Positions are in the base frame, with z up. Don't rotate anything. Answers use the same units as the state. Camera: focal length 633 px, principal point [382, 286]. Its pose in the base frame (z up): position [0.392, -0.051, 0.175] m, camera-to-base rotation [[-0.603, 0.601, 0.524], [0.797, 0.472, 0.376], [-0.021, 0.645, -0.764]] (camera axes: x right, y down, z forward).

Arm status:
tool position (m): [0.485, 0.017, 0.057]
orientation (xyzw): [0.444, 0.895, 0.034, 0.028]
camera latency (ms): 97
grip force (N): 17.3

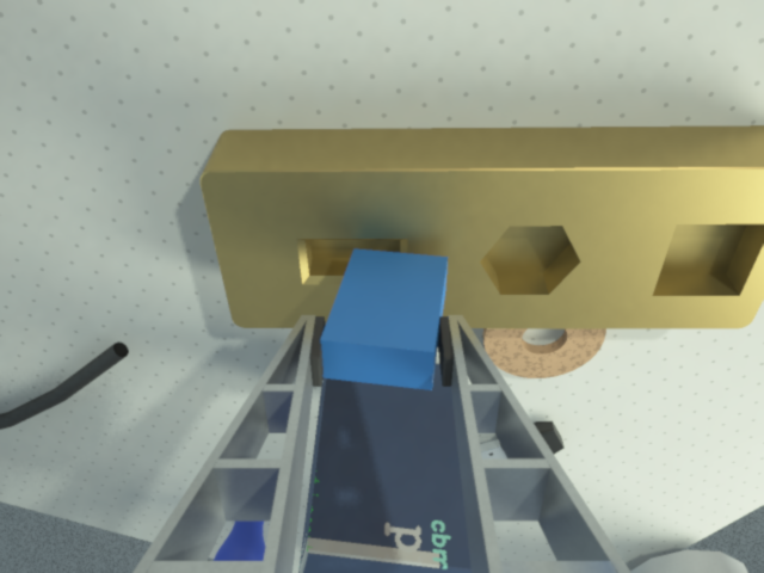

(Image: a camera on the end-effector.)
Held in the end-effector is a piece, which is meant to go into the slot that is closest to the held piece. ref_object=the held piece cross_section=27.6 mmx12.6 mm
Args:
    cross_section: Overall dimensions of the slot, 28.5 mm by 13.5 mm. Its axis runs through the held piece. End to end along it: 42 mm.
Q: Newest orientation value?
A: [0.444, 0.895, 0.034, 0.028]
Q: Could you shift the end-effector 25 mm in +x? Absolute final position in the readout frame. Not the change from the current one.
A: [0.510, 0.017, 0.057]
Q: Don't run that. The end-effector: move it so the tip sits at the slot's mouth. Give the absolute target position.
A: [0.494, 0.006, 0.053]
